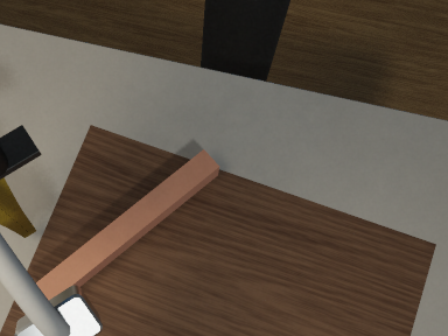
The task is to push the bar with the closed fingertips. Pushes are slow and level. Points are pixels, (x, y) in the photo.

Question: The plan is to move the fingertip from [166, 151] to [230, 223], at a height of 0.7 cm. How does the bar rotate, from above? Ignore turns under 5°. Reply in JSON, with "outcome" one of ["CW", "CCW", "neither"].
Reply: {"outcome": "CW"}
